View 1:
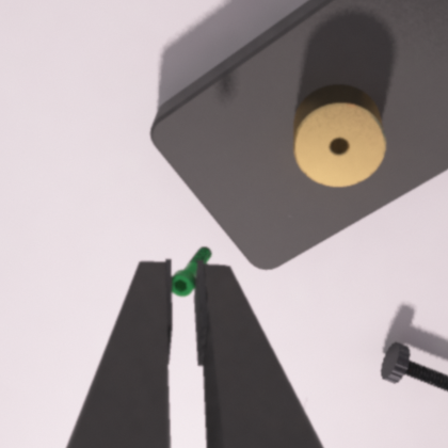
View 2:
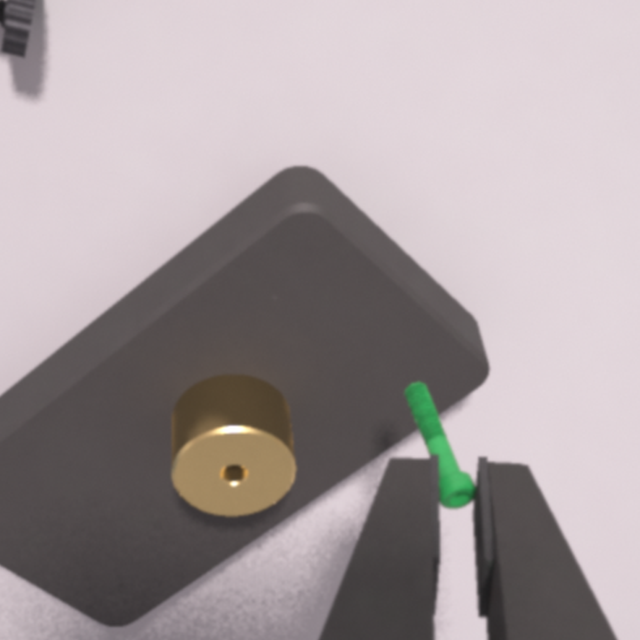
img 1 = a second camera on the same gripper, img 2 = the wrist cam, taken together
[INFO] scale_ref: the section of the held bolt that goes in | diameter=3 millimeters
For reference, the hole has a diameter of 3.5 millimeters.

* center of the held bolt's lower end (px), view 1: [205, 252]
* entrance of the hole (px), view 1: [339, 146]
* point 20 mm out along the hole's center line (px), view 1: [344, 191]
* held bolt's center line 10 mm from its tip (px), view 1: [191, 270]
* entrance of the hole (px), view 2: [234, 474]
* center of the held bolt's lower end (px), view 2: [415, 390]
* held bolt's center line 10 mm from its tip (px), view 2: [439, 450]
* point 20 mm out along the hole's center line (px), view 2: [239, 583]
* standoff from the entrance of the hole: 8.8 mm
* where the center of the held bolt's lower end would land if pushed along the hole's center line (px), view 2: [406, 346]
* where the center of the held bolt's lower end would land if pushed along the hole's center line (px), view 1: [208, 232]

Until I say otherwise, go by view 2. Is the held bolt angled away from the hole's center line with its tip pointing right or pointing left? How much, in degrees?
9.3 degrees left

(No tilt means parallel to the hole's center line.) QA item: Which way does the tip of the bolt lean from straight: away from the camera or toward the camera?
The tip leans 9.1° toward the camera.

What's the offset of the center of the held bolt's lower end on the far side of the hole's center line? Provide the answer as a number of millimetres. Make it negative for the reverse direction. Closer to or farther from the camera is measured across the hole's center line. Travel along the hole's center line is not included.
-19.6

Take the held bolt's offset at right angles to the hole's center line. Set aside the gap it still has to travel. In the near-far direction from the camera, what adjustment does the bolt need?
Move it farther from the camera.

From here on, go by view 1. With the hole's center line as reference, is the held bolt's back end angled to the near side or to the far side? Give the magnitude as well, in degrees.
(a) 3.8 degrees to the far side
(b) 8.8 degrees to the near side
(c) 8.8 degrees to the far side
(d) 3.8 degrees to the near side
b

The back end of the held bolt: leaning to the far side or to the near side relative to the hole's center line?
near side

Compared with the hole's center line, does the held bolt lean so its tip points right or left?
right

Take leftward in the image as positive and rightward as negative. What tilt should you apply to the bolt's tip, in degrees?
9.5°
